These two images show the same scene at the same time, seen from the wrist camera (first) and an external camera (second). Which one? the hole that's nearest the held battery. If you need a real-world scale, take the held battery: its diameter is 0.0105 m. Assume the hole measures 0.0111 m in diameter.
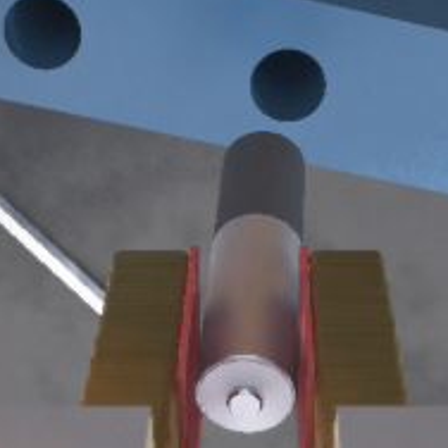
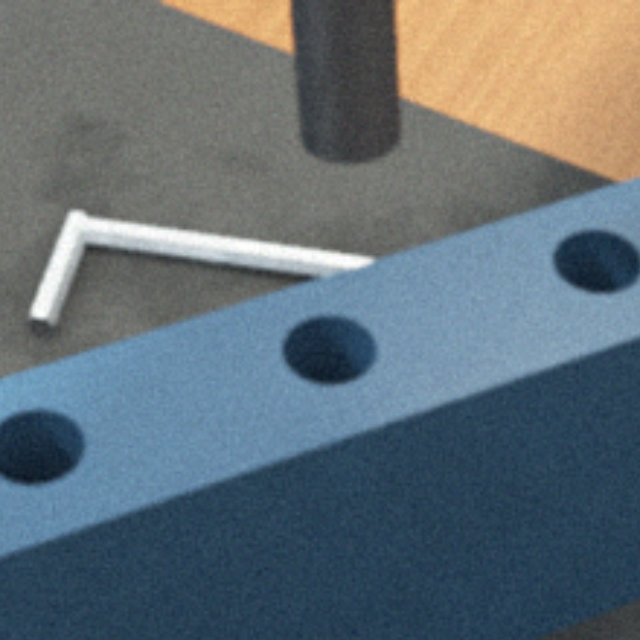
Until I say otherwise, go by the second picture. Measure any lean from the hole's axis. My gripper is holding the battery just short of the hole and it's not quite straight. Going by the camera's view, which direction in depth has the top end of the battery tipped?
Away from the camera
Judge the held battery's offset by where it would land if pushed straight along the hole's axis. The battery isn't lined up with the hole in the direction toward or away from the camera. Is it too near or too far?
Too far
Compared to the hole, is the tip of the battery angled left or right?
Right.
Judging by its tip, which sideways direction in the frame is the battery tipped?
Right
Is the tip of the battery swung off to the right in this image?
Yes.
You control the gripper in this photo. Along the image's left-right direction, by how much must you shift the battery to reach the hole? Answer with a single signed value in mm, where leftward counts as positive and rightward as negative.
+2.2 mm
